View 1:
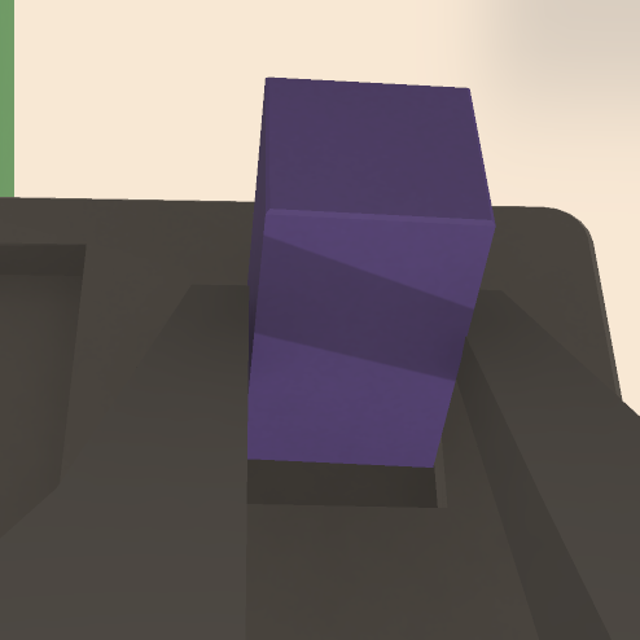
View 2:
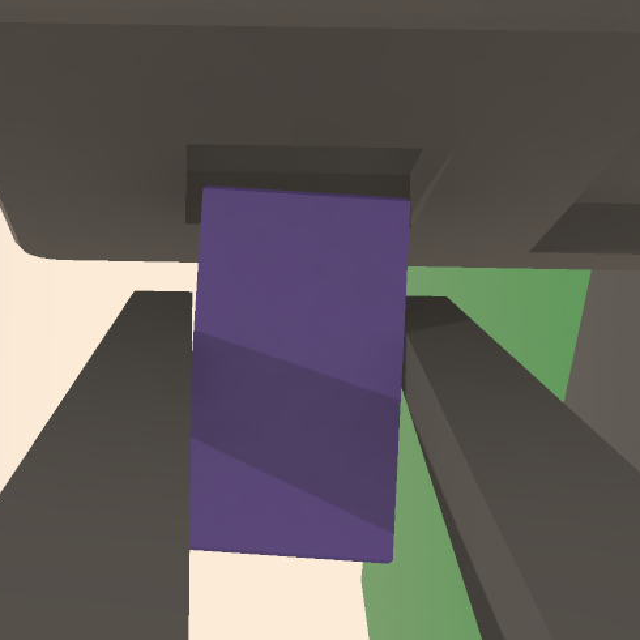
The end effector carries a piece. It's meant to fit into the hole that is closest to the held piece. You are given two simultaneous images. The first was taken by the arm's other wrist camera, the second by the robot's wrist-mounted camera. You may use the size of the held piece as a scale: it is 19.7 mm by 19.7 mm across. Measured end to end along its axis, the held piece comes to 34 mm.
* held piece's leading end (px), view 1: (333, 392)
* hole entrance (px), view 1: (323, 401)
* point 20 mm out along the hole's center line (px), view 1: (335, 293)
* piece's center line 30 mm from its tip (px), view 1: (368, 180)
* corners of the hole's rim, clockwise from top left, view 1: (211, 306), (430, 310), (447, 508), (204, 503)
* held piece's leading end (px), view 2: (298, 208)
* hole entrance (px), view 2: (308, 189)
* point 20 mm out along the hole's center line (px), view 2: (309, 381)
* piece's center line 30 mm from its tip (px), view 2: (281, 504)
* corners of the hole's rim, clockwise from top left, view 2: (185, 144), (455, 148), (411, 228), (185, 224)
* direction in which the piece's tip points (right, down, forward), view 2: [0.07, -0.99, 0.10]
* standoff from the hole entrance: 2 mm
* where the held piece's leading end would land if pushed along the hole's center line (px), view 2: (298, 189)
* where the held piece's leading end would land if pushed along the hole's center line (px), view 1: (332, 402)

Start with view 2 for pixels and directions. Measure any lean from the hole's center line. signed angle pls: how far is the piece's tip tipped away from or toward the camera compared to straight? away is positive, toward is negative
-8°

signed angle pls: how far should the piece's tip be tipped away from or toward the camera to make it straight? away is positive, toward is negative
+8°

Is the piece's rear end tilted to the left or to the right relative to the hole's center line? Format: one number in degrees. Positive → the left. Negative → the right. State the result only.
3

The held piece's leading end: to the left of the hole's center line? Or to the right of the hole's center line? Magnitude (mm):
left, 1 mm

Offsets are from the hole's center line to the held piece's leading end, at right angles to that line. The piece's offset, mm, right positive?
-1 mm
